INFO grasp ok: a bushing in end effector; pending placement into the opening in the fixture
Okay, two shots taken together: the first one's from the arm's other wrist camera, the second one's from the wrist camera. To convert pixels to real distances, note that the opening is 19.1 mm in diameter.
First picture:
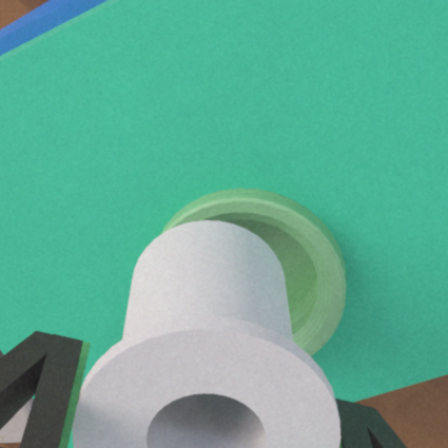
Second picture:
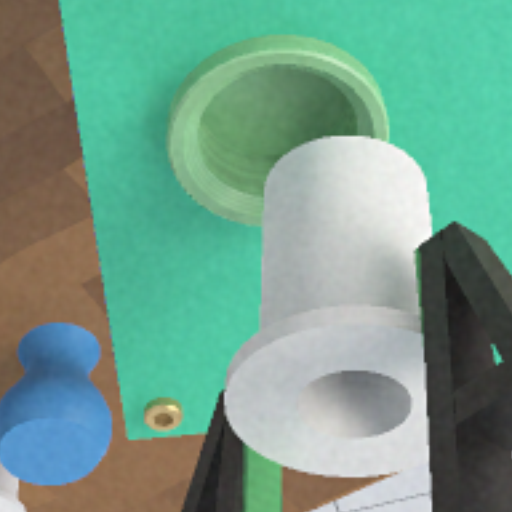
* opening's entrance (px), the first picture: (244, 292)
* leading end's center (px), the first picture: (208, 289)
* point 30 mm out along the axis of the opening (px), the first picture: (210, 434)
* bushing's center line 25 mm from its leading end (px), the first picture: (206, 427)
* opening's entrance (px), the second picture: (279, 144)
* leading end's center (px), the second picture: (345, 194)
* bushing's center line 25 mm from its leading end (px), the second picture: (353, 388)
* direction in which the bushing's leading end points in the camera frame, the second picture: [0.01, -0.63, 0.78]
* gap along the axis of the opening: 10 mm
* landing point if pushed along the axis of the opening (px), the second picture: (334, 137)
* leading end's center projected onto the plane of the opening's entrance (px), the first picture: (220, 251)

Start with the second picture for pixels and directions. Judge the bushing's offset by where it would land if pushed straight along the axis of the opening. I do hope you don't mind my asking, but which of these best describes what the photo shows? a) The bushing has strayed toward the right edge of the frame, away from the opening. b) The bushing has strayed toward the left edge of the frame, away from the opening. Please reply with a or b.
a

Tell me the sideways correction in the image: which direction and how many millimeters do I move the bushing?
Left, 7 mm

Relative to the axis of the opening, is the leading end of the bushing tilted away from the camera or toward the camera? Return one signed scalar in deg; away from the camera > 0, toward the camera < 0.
-6

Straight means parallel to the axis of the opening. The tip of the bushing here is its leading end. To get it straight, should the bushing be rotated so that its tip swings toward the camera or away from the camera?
Away from the camera
